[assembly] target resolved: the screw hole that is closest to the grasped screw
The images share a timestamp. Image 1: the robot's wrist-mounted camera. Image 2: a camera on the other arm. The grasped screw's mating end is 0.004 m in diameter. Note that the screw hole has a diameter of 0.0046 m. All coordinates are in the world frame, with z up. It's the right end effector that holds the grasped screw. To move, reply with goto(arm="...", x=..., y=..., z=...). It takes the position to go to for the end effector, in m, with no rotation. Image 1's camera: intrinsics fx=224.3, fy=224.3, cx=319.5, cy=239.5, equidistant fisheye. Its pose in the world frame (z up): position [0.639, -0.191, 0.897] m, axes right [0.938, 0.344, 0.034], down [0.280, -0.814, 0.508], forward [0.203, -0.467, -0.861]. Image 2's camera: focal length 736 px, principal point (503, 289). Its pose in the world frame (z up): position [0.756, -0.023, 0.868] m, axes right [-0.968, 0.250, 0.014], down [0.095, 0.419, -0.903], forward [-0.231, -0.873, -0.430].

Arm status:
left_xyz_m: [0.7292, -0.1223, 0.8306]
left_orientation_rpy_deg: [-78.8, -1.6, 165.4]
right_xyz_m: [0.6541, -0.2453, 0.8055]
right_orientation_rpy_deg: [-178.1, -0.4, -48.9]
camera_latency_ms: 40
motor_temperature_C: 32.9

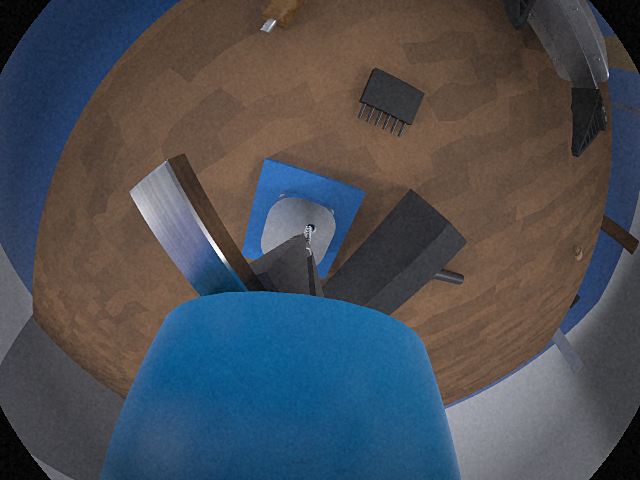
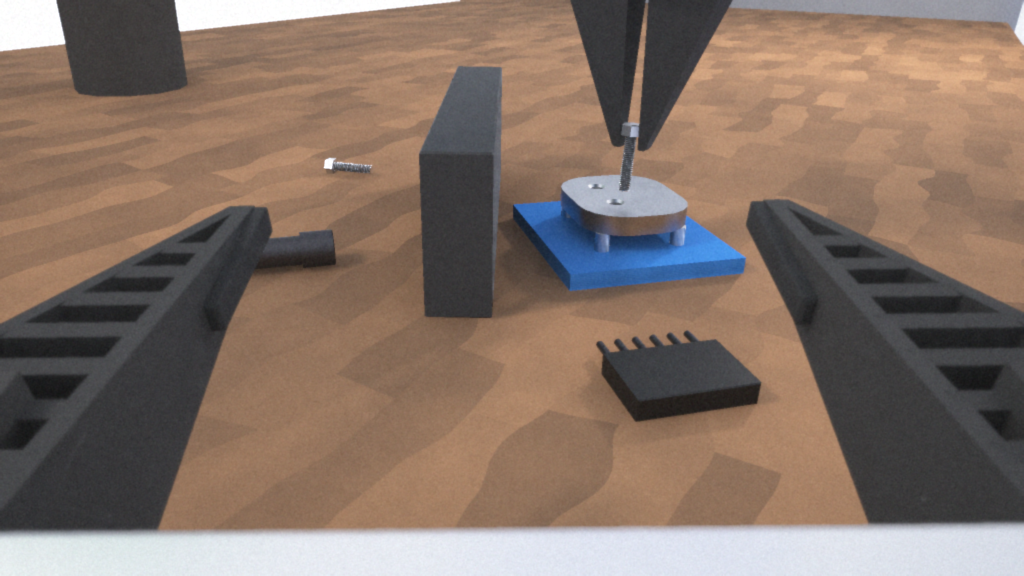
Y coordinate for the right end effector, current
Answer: -0.2453
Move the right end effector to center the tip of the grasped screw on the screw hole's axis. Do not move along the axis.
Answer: goto(arm="right", x=0.6558, y=-0.2473, z=0.8055)
